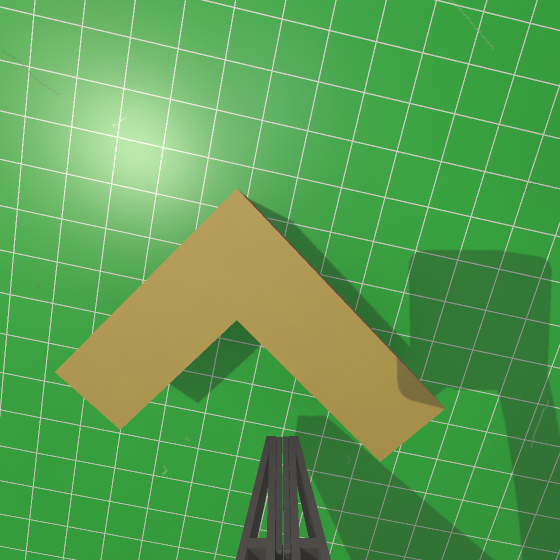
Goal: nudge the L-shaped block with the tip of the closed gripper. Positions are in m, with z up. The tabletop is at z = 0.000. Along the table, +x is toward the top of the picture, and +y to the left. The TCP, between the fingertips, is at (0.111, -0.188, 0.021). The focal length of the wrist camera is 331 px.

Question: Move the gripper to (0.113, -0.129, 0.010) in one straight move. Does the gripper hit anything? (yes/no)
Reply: no

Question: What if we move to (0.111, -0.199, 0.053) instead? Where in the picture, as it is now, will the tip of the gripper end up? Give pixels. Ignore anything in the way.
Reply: (334, 550)

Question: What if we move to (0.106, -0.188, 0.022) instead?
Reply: (282, 464)
